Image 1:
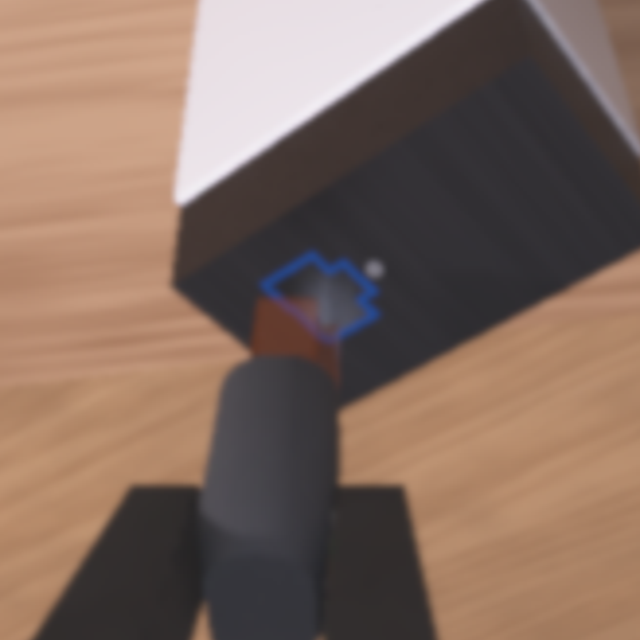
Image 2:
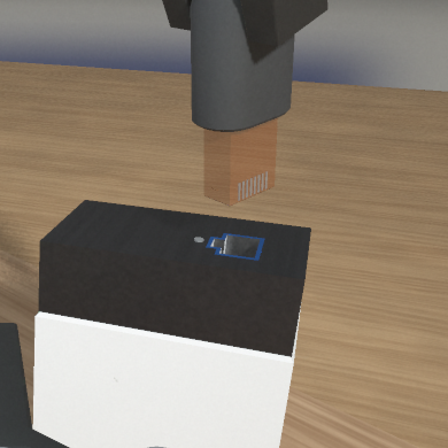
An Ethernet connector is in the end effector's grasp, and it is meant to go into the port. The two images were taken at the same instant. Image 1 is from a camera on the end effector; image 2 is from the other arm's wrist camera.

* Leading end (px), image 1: (291, 341)
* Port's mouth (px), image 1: (320, 299)
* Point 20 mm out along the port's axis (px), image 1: (321, 420)
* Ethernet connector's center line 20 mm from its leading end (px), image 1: (278, 455)
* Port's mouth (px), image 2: (240, 246)
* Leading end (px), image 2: (239, 192)
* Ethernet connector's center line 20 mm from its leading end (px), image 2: (241, 88)
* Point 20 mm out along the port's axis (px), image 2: (253, 149)
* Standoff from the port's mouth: 13.1 mm
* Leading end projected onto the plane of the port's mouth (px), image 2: (231, 256)
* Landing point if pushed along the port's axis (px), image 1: (292, 264)
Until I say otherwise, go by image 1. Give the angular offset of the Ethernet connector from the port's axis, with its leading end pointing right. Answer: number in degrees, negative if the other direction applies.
+3
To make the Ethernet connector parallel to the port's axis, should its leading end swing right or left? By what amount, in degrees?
3 degrees left
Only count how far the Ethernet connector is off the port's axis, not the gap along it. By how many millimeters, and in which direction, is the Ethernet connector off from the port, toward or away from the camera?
5.8 mm toward the camera
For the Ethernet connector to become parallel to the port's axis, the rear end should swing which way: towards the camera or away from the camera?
Away
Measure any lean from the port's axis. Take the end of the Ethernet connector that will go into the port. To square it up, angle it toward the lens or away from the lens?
Toward the lens
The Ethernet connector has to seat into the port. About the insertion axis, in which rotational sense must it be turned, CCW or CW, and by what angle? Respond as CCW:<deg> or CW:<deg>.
CCW:37
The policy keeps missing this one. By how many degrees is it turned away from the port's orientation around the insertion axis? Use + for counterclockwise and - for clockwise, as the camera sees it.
-37°
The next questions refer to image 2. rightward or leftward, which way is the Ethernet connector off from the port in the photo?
leftward
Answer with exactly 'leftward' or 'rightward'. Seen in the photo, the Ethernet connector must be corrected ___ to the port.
rightward
